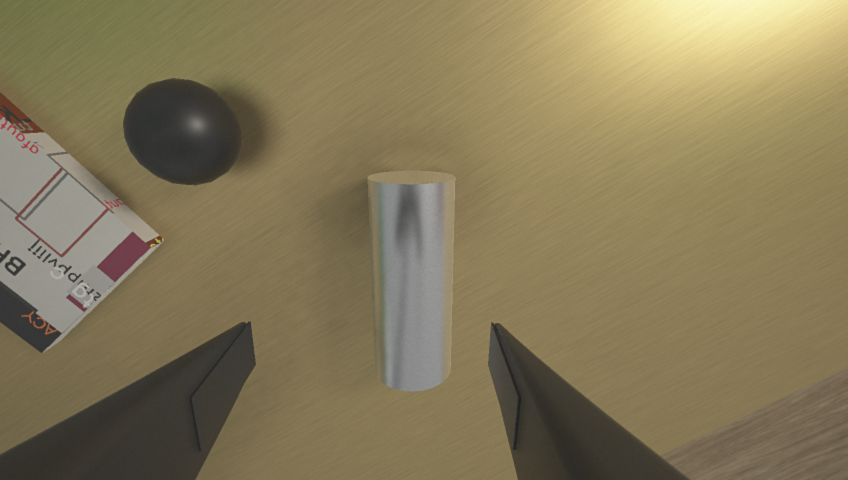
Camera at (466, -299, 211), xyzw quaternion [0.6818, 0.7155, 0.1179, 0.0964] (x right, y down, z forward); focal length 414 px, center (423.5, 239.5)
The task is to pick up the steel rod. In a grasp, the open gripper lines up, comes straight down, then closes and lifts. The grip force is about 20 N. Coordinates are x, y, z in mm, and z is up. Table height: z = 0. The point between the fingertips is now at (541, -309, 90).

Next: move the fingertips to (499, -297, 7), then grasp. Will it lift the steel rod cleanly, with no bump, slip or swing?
No.
